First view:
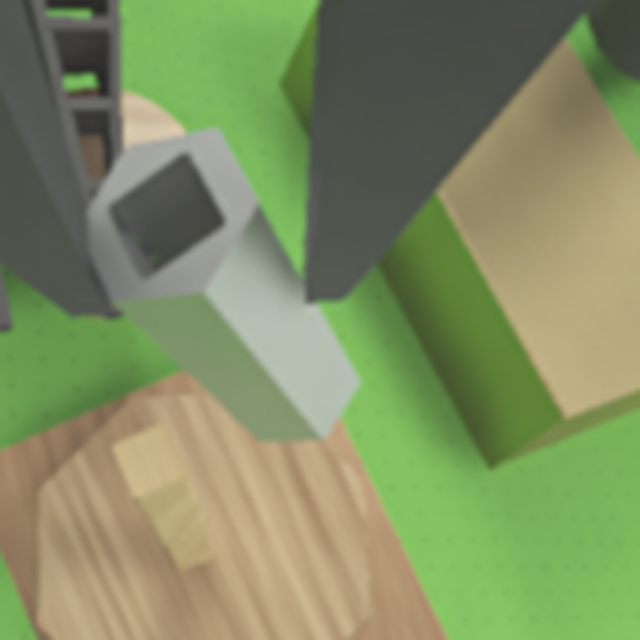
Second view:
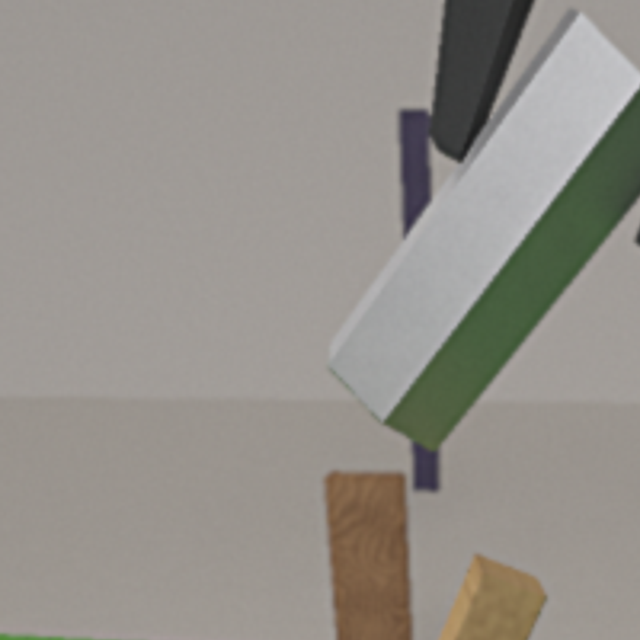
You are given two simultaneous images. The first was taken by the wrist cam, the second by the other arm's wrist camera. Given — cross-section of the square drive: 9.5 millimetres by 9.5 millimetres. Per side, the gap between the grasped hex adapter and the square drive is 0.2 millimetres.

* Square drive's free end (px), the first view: [150, 460]
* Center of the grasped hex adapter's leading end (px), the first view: [295, 387]
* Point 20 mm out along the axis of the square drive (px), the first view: [130, 418]
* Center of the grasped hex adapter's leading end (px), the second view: [381, 399]
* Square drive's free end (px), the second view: [510, 575]
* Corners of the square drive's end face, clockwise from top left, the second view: [474, 552], [537, 577], [548, 598], [482, 572]
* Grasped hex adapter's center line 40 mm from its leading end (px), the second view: [602, 107]
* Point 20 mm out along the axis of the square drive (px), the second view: [575, 429]
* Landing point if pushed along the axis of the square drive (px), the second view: [343, 503]
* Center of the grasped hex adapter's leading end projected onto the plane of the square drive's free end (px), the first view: [292, 419]
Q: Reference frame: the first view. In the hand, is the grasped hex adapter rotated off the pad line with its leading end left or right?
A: Right
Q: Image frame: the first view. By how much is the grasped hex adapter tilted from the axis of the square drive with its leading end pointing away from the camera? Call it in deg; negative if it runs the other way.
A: -4
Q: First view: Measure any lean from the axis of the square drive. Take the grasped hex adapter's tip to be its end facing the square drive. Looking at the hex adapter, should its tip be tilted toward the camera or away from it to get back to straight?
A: away
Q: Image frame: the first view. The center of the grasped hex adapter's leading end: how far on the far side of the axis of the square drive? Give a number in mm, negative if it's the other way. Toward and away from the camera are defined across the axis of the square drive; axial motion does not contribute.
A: 2.8
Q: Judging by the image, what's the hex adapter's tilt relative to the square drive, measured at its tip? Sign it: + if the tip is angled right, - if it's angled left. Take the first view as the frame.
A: 18°
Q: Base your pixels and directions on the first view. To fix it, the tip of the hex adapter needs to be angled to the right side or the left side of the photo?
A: It needs to be angled to the left side.
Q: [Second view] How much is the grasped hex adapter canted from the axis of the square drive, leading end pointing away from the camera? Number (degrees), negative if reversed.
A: 6
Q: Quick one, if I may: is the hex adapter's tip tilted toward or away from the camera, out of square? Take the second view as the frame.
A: Away
